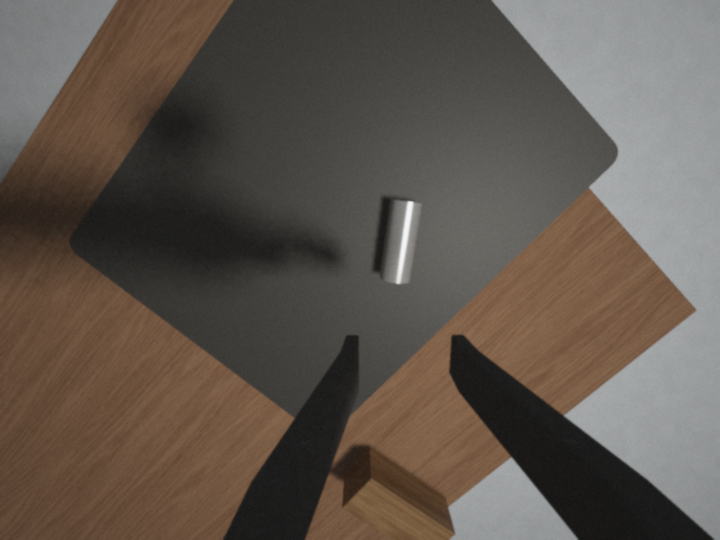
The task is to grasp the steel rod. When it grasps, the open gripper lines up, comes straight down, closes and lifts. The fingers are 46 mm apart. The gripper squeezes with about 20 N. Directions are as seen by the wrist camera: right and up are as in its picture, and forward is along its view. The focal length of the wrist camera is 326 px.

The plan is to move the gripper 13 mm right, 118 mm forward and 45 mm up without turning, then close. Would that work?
No

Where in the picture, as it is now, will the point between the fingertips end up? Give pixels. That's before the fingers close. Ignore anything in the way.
(400, 266)

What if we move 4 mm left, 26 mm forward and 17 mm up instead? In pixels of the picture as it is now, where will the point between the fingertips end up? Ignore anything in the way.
(391, 314)

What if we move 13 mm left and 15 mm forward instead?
(377, 347)
